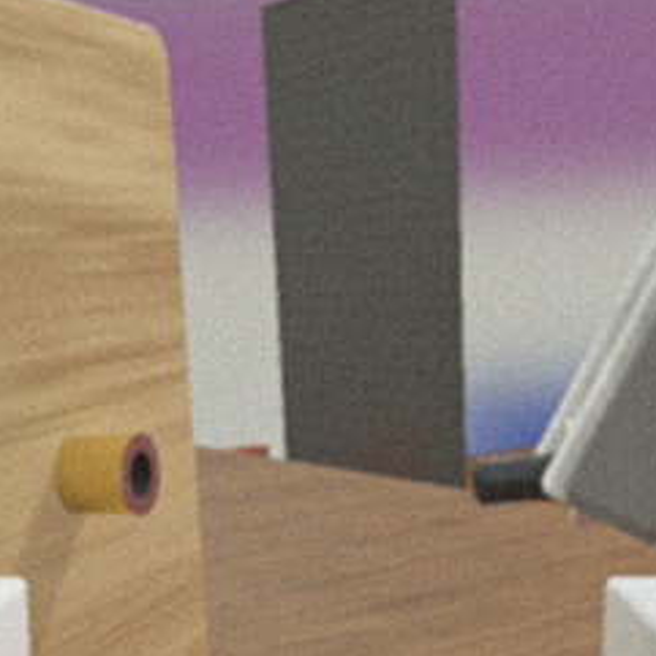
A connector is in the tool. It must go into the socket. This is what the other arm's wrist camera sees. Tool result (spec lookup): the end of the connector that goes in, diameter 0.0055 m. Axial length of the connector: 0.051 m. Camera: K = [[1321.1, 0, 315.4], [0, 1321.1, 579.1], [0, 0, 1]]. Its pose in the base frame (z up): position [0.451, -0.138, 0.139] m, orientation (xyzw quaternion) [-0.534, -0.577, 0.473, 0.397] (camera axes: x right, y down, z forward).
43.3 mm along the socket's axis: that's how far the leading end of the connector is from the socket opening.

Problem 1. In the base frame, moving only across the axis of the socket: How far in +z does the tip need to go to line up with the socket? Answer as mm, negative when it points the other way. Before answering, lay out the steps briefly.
Move down in the image ≈ -0.5 mm, along [0.17, -0.04, -0.98]
Move away from the camera ≈ 0.8 mm, along [-0.96, 0.23, -0.17]
z: -0.5 × -0.98 + 0.8 × -0.17 = 0.4 mm
Answer: 0.4

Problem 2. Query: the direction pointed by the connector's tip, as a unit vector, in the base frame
[-0.04, -1.00, -0.08]

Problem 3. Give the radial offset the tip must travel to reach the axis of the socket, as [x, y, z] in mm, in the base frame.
[-0.8, 0.2, 0.4]

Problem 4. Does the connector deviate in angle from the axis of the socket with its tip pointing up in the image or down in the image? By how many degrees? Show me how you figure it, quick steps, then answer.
Tip at (472, 483)
10 mm back along its center line: (560, 474)
If it were straight, that would be at (559, 485)
The difference has a component of 10.3 px up in the image
At about 8.85 px/mm, that's 10.3 / 8.85 = 1.2 mm
Its back end leans asin(1.2 / 10) = 7° that way, so its tip points down in the image
Answer: down, 7°
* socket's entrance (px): (141, 474)
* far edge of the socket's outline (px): (152, 474)
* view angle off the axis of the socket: 62°
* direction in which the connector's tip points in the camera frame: [-0.98, 0.09, 0.18]
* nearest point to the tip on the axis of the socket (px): (474, 479)
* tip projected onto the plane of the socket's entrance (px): (138, 479)
